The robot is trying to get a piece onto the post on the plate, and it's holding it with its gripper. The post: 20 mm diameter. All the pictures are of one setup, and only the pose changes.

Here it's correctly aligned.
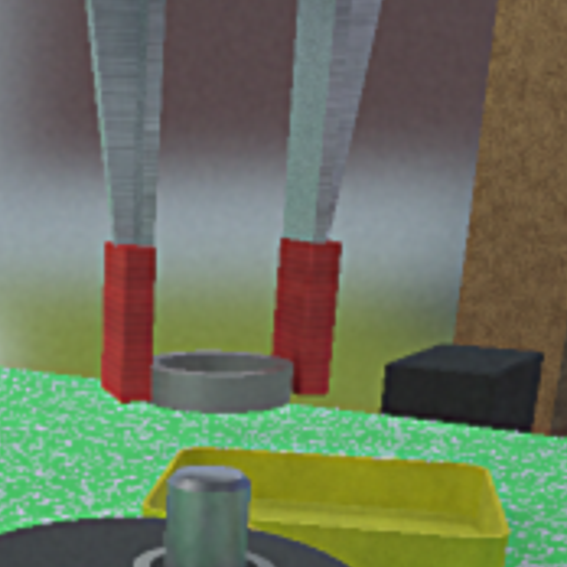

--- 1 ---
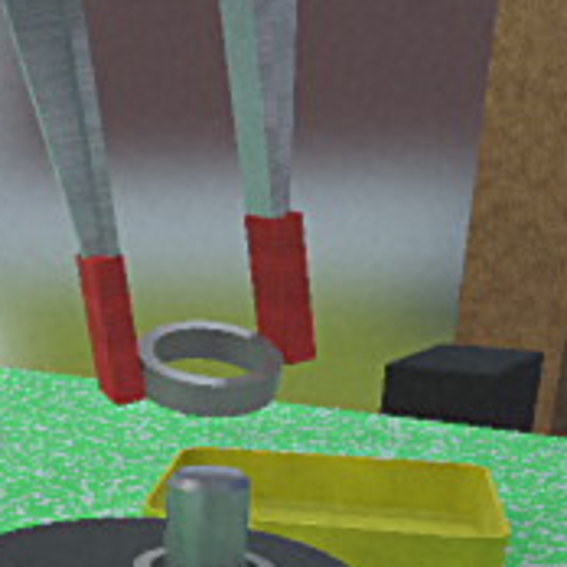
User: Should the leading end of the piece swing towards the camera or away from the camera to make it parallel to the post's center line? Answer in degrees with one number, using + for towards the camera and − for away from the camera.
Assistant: +16
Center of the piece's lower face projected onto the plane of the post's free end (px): [199, 462]

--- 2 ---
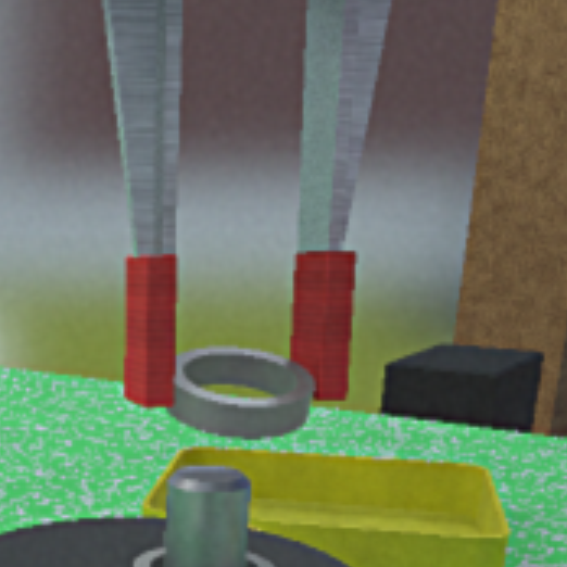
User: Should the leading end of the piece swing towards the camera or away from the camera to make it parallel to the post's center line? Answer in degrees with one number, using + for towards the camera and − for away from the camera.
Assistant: +12
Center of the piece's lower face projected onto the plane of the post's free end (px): [230, 466]

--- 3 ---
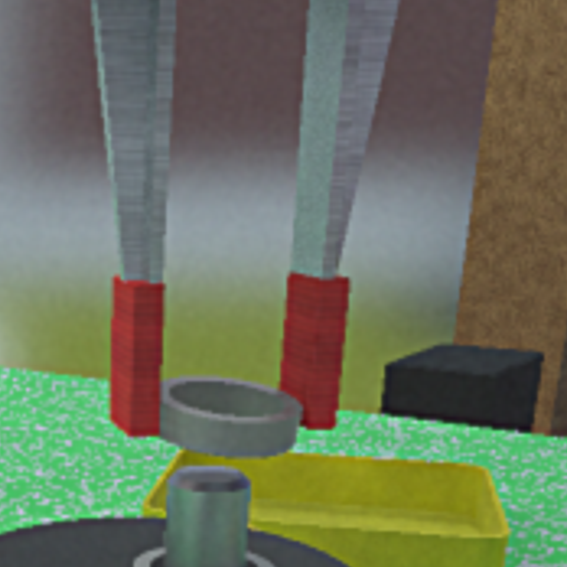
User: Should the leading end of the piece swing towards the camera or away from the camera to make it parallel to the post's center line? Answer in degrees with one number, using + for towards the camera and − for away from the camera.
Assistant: +5
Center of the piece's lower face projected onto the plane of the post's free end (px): [218, 475]

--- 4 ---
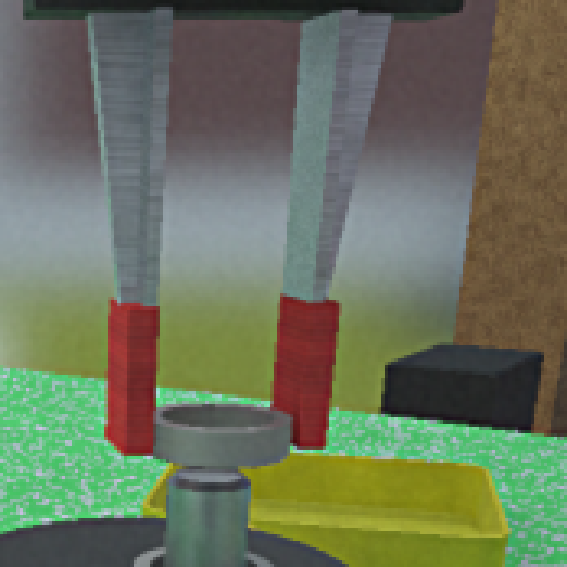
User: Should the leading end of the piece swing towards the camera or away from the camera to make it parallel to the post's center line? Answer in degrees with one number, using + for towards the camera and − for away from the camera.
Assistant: 0
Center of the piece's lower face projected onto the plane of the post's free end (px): [213, 471]
